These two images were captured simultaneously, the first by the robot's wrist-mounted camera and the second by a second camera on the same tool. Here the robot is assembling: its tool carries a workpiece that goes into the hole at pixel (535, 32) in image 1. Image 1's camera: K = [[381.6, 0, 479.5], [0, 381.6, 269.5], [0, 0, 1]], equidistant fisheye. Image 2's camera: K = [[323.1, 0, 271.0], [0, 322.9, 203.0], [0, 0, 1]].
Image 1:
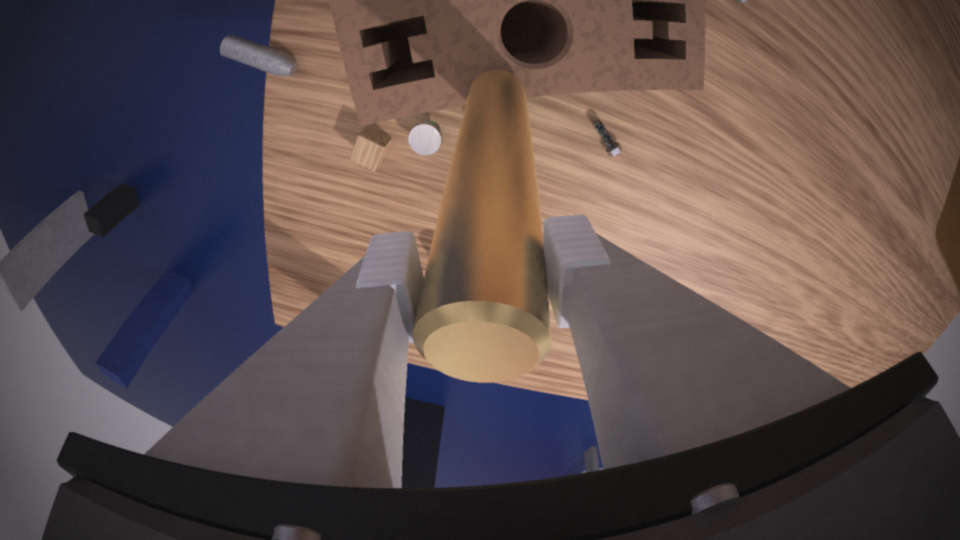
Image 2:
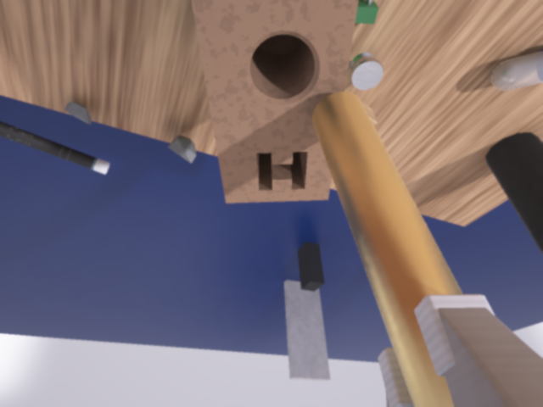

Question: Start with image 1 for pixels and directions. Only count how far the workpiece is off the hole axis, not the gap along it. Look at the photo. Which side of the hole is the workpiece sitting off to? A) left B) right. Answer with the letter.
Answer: A
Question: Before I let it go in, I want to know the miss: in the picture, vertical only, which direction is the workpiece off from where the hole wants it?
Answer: Down
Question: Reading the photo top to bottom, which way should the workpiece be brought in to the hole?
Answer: Toward the top
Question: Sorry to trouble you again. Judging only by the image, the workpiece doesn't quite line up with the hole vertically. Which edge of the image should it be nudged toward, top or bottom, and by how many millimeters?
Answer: Top, 25.7 mm
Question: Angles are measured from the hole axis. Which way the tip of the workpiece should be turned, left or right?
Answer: It should be turned to the left.
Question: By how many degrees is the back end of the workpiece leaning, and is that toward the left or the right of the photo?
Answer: 6°, toward the left.
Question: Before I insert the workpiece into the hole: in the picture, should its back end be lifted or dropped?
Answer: Lifted
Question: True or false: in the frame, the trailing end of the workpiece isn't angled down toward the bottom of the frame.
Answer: False
